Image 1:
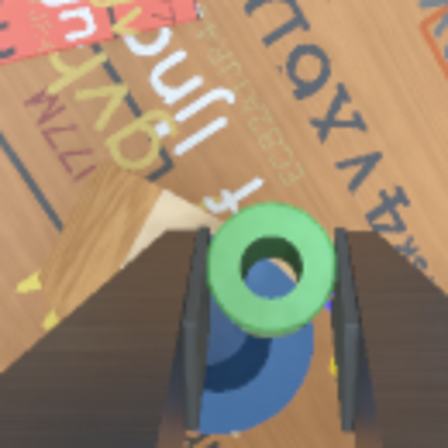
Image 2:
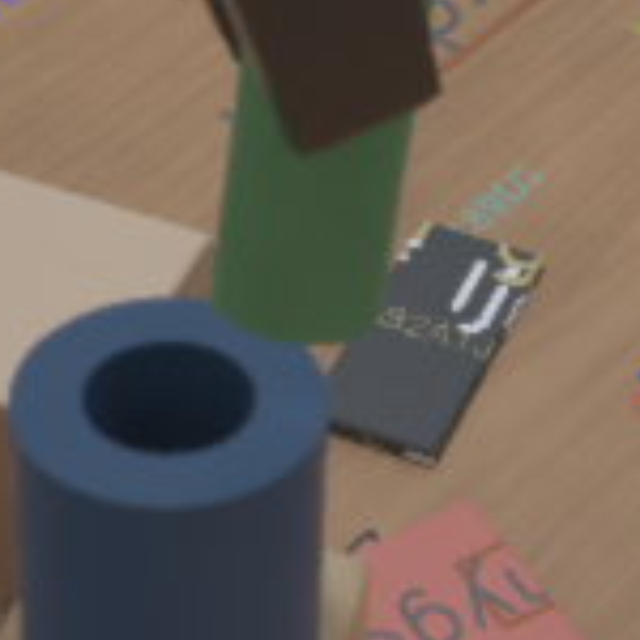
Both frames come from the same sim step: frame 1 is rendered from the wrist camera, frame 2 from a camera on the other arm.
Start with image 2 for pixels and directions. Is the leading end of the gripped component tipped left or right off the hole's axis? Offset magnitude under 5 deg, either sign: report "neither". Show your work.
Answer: Leading end at [295, 302]
10 mm back along its center line: [311, 195]
If it were straight, that would be at [297, 206]
The difference has a component of 14.1 px right
At about 12.26 px/mm, that's 14.1 / 12.26 = 1.2 mm
Its back end leans asin(1.2 / 10) = 7° that way, so its leading end points left
Answer: left
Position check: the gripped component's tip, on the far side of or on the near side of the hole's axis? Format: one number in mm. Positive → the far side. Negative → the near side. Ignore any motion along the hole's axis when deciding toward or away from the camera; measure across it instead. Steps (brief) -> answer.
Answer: Leading end at [295, 302], hole at [168, 396]
Gap along the axis ≈ 12.9 mm
Pushed straight in, it lands at [292, 419]
Its miss has a component of 22.3 px to the near side
Scale that way ≈ 7.59 px/mm
Offset = 22.3 / 7.59 = 2.9 mm
Answer: -2.9
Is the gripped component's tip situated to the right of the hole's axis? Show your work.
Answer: Leading end at [295, 302], hole at [168, 396]
Gap along the axis ≈ 12.9 mm
Pushed straight in, it lands at [292, 419]
Its miss has a component of 123.4 px right
Scale that way ≈ 11.54 px/mm
Offset = 123.4 / 11.54 = 10.7 mm
Answer: yes
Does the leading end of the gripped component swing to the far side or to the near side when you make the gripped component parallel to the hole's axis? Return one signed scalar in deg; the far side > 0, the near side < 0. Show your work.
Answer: If it were straight, the gripped component would be seen about 51° from end-on
It's seen about 62° from end-on
Its back end leans 62 - 51 = 11° to the far side, so its leading end points to the near side
Answer: 11
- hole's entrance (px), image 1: [219, 341]
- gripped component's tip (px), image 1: [271, 284]
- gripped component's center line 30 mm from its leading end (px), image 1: [271, 268]
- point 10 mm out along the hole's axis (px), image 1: [227, 351]
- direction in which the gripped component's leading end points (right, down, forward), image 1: [0.00, 0.01, 1.00]
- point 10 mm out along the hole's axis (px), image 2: [168, 306]
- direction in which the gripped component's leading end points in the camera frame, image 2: [-0.14, 0.90, 0.42]
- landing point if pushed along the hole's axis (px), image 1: [258, 275]
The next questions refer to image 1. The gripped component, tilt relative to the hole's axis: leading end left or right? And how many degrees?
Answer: right, 8 deg
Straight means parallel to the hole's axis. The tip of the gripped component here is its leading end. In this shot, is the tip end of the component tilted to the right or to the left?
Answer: It's tilted to the right.
